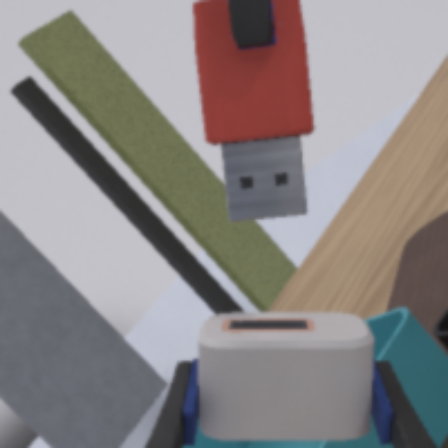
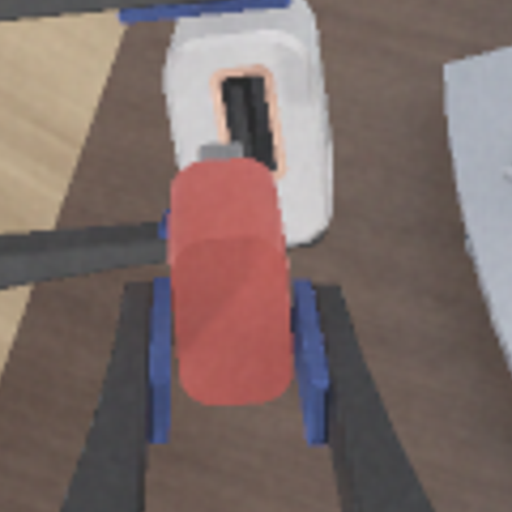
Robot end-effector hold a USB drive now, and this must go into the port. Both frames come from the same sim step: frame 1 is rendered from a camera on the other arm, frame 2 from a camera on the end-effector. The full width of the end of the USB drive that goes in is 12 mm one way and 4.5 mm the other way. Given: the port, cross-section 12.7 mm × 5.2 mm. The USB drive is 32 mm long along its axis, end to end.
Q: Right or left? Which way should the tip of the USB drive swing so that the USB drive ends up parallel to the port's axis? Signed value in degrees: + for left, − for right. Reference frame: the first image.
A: 6

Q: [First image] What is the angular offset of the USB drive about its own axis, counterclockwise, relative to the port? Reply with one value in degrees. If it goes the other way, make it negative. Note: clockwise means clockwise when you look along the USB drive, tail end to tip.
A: -4

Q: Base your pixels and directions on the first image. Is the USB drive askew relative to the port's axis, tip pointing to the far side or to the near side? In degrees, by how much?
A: near side, 6°

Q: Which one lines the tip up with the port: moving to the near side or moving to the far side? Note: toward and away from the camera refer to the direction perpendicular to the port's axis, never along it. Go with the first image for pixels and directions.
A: far side

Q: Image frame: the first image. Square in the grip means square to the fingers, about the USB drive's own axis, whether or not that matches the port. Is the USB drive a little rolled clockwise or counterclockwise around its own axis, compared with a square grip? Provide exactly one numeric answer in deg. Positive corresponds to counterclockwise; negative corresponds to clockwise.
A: 5

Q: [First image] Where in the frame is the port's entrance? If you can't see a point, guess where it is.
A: [268, 325]

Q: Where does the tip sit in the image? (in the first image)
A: [268, 217]

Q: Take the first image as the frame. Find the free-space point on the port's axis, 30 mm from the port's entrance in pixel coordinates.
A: [268, 137]

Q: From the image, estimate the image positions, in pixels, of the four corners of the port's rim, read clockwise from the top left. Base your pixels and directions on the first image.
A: [229, 320], [306, 320], [308, 329], [228, 330]

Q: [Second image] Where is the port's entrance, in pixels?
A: [248, 126]

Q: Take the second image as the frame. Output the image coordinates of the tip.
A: [224, 196]

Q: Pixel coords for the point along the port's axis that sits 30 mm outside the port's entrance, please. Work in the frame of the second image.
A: [233, 248]

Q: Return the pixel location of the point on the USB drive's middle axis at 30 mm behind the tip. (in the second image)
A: [231, 311]

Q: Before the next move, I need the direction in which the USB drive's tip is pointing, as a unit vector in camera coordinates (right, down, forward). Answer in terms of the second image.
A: [-0.01, -0.30, 0.95]

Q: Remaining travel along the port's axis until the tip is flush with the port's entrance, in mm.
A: 17.9 mm

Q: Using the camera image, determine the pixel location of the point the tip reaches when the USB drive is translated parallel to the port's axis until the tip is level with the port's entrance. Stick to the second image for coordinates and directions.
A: [234, 128]

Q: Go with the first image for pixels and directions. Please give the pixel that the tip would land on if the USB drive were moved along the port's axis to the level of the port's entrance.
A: [268, 328]

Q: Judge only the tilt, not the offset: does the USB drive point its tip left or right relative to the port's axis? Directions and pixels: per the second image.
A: left

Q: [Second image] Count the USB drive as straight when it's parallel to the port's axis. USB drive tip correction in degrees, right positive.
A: 4
